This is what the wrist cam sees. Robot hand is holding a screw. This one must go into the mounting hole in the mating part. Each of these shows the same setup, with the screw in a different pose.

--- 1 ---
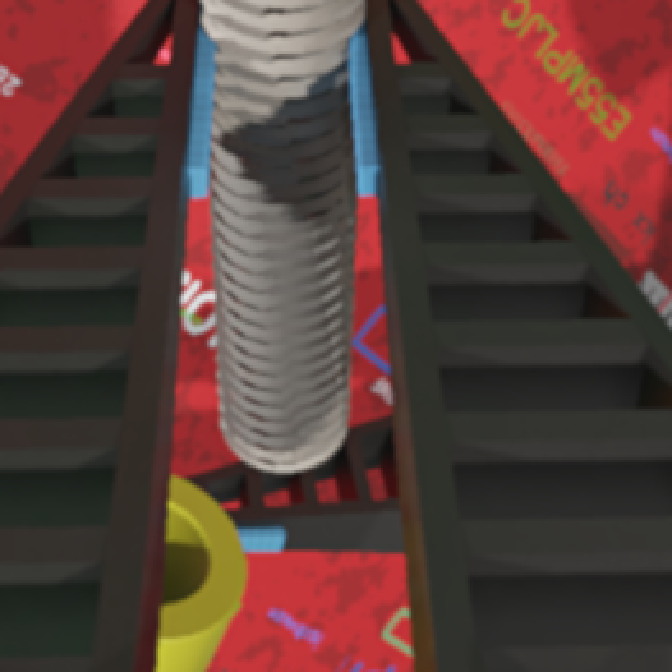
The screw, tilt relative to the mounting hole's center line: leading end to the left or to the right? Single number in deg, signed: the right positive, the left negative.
16.7

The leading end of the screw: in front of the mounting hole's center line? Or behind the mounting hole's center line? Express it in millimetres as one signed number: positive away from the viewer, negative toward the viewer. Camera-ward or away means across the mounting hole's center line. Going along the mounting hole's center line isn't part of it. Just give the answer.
4

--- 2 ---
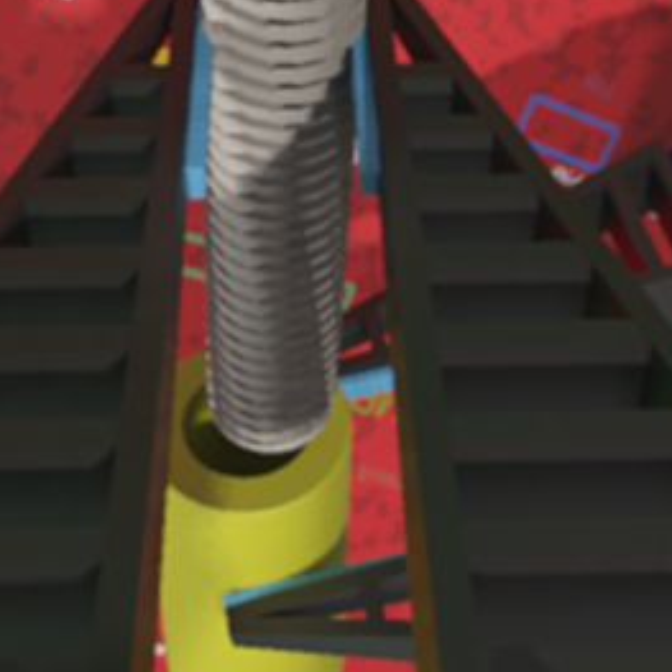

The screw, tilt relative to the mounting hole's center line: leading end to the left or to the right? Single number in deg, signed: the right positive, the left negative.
-1.7

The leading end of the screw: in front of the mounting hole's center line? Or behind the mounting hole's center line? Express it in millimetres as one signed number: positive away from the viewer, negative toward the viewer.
0
